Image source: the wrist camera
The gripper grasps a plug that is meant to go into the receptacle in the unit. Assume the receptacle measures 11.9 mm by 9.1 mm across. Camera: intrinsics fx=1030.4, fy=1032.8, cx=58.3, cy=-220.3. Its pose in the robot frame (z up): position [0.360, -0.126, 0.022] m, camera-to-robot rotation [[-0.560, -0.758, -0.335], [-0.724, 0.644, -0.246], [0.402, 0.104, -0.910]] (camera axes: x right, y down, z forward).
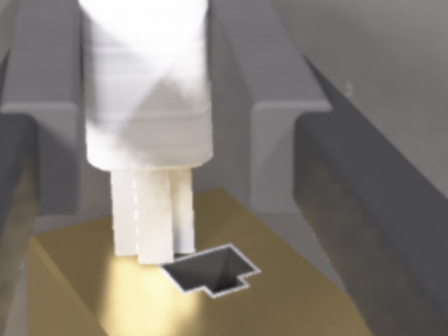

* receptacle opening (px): (208, 268)
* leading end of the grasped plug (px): (153, 242)
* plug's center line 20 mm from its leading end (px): (147, 116)
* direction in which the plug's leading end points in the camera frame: [0.06, 0.99, 0.14]
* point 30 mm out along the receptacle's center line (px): (208, 69)
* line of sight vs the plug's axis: 58°
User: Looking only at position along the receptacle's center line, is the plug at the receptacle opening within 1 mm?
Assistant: yes
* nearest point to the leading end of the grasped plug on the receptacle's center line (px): (208, 265)
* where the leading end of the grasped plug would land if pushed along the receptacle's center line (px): (153, 245)
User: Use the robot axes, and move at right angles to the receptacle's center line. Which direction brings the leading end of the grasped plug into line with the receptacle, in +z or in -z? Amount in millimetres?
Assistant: 9 mm +z
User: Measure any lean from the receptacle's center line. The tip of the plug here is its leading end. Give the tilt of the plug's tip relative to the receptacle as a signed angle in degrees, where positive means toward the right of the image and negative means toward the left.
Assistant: +2°
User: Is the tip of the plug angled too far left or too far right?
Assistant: Too far right
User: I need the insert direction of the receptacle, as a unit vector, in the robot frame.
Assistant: [-0.80, 0.60, 0.00]
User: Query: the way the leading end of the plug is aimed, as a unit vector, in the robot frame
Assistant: [-0.83, 0.56, 0.00]
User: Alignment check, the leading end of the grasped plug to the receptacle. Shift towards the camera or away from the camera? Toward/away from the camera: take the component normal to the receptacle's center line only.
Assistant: towards
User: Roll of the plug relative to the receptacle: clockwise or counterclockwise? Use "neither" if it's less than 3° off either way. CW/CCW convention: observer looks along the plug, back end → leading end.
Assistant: clockwise
